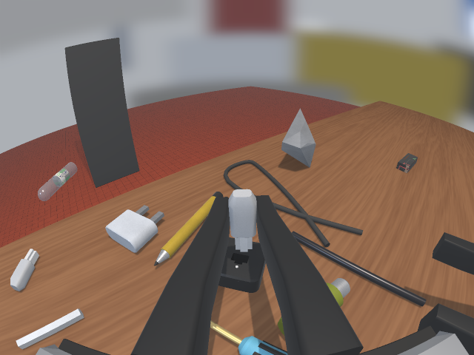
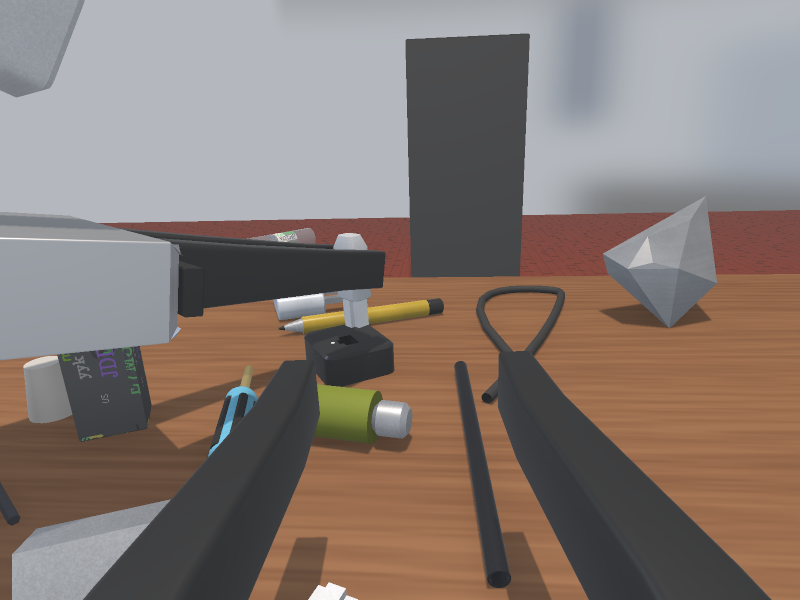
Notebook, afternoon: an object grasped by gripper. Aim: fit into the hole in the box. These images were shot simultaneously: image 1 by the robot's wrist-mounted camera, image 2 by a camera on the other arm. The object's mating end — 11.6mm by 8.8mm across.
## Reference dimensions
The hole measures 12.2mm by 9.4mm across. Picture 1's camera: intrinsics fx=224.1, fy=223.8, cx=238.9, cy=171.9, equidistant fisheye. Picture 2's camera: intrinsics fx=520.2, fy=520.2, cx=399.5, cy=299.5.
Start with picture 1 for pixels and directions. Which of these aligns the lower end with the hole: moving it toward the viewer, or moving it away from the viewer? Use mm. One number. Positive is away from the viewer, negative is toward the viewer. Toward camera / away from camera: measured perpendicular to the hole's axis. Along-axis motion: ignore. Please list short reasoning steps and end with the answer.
Picture 1: lower end at [243, 246], hole at [240, 257]
Picture 2: lower end at [356, 324], hole at [348, 340]
Let g be the gap along the axis, d the offset away from picture 1's camera, and s the offset to the right in picture 1
s ≈ 2.8 mm
In picture 1 it looks 8.5 mm out along the axis: 0.63 g + 0.78 d - 0.01 s = 8.5
In picture 2 it looks 7.9 mm out along the axis: 0.93 g + 0.22 d - 0.3 s = 7.9
Solving: g = 8.4 mm, d = 4.1 mm
=> -4.1
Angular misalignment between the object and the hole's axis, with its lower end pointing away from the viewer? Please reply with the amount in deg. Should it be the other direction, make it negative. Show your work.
If it were straight, the object would be seen about 42° from end-on
It's seen about 41° from end-on
Its rear end leans 42 - 41 = 1° toward the viewer, so its lower end points away from the viewer
=> +1
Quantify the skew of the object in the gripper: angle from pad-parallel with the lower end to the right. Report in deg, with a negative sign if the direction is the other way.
-1
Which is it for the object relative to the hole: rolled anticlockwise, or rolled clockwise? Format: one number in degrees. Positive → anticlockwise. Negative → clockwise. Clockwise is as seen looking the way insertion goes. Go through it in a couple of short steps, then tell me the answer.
Across its lower end, its midline runs from [235, 246] to [251, 245]
Matched to the hole, that would run from [236, 244] to [251, 247]
So it's rolled about 16° anticlockwise
=> +16
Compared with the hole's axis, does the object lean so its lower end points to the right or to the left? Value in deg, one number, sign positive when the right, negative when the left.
+1
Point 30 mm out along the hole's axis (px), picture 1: [239, 228]
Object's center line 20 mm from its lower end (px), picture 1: [243, 226]
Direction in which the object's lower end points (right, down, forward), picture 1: [0.03, 0.86, 0.50]
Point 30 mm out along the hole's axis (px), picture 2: [344, 285]
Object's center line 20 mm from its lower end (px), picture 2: [353, 287]
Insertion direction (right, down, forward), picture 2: [0.03, 0.95, 0.31]
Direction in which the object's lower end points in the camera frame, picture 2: [0.06, 0.95, 0.31]
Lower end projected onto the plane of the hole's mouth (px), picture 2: [357, 339]
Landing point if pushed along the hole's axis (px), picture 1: [243, 253]
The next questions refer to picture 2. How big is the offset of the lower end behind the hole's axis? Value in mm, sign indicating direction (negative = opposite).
+0.2
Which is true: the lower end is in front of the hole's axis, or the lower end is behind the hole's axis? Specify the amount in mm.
0.2 mm behind
